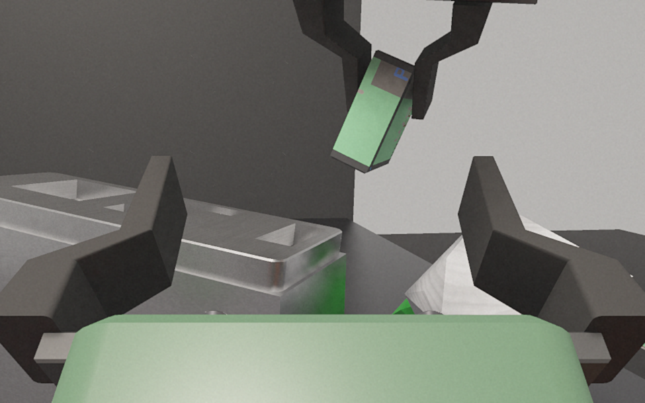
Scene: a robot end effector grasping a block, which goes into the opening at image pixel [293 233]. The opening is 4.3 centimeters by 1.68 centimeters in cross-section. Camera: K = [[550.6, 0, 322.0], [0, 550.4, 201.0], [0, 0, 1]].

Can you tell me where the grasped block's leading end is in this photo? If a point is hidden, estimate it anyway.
[360, 161]
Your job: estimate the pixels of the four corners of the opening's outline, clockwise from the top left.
[254, 238], [295, 223], [327, 229], [291, 246]
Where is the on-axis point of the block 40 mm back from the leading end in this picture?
[400, 73]
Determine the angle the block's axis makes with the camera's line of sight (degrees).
80°
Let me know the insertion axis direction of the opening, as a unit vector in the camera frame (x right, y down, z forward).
[-0.12, 0.98, 0.16]
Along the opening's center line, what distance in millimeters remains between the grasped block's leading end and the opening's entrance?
36 mm
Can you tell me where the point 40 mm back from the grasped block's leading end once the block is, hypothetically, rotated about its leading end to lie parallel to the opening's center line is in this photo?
[373, 66]
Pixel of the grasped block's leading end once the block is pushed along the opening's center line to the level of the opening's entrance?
[349, 243]
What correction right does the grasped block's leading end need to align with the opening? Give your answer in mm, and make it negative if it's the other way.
-25
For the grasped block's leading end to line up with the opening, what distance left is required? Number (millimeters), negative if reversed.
25
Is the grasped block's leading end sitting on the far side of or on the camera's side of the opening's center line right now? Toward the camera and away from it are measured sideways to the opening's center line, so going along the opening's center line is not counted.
camera's side
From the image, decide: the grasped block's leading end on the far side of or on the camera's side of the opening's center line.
camera's side
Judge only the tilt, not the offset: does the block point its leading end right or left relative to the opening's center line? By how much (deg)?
left, 16°
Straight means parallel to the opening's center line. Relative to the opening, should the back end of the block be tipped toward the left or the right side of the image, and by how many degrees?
Toward the left side, 16 degrees
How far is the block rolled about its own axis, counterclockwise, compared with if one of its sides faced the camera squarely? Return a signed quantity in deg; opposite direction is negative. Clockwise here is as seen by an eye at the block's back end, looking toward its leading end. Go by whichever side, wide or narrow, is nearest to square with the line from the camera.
-11
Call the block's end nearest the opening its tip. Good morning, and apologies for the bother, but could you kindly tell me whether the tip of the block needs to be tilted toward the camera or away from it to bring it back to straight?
Toward
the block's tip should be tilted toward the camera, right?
yes
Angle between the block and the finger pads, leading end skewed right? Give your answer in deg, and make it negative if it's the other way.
-18
